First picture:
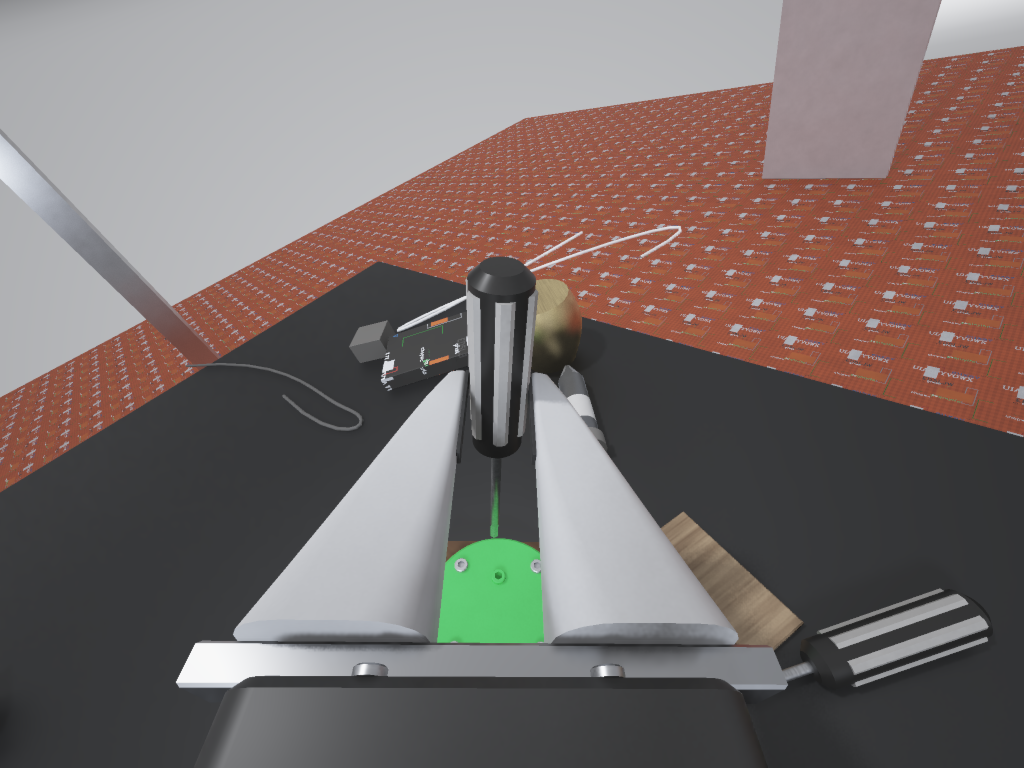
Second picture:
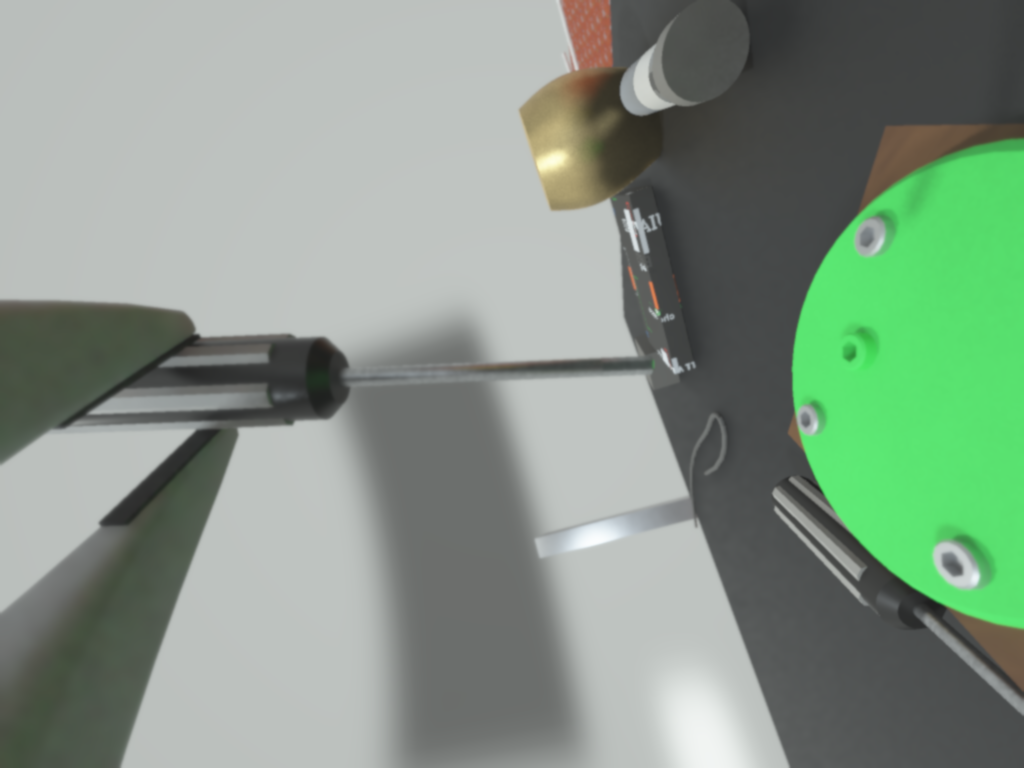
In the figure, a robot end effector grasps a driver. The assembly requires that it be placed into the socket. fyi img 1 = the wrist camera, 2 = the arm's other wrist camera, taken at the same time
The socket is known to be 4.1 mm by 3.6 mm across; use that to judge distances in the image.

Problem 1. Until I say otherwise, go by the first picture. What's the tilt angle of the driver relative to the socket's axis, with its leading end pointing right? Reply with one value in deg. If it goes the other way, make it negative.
0

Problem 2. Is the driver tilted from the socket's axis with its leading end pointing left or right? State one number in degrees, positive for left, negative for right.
0

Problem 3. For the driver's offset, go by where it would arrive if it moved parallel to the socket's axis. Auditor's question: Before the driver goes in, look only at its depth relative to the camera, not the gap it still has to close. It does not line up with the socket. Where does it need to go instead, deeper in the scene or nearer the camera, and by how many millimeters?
Nearer the camera, 2.8 mm

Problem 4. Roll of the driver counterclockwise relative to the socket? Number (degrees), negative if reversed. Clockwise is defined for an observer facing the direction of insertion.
0

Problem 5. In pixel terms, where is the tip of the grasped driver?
(494, 534)

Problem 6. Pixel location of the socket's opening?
(498, 575)

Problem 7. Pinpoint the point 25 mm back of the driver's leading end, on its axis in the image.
(495, 503)

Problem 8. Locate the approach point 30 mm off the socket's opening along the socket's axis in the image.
(499, 546)

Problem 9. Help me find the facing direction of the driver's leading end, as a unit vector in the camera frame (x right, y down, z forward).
[-0.04, 0.75, 0.66]

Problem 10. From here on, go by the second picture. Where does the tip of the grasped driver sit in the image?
(651, 365)

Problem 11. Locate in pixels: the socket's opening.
(849, 351)

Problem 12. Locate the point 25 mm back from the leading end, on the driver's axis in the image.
(524, 370)

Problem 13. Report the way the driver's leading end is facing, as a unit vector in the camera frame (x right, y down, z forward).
[1.00, -0.04, -0.02]

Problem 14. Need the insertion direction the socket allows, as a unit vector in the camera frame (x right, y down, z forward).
[1.00, -0.04, -0.02]

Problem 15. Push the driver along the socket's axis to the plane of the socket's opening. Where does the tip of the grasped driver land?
(835, 357)

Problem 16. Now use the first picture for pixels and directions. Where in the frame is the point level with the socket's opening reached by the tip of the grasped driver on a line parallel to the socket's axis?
(493, 569)
